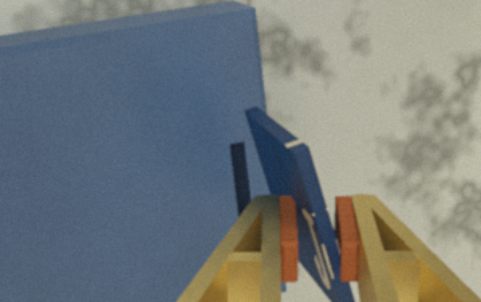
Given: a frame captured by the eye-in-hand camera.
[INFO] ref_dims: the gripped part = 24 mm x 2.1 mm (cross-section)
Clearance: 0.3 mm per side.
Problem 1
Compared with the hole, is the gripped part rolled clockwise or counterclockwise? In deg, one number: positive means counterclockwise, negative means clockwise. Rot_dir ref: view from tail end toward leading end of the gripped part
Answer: 10

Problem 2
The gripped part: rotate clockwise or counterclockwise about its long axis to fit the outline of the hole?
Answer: clockwise

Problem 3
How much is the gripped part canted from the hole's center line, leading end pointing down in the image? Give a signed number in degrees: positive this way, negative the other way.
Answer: 3

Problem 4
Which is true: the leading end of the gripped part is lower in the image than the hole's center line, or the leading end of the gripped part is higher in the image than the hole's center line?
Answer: higher

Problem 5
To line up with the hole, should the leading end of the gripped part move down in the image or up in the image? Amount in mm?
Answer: 9.4 mm down

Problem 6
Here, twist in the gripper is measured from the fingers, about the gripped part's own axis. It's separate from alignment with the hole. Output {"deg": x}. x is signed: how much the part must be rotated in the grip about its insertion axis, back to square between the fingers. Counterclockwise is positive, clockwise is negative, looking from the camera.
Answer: {"deg": -17}

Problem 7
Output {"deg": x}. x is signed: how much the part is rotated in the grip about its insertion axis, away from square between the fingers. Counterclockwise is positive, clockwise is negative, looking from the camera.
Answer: {"deg": 17}

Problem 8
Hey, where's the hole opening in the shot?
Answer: [244, 209]

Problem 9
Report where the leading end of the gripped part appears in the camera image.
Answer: [271, 177]

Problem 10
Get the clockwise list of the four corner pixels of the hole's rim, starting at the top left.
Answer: [229, 144], [244, 141], [259, 271], [245, 275]

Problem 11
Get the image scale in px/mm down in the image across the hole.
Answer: 5.4

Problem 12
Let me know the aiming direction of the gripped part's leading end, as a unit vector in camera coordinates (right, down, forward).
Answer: [-0.24, -0.20, 0.95]

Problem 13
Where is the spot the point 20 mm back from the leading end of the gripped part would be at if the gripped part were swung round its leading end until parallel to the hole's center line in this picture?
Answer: [316, 216]

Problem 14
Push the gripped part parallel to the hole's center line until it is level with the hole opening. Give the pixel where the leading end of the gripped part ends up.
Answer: [248, 157]

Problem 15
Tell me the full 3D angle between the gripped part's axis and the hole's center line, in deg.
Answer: 6
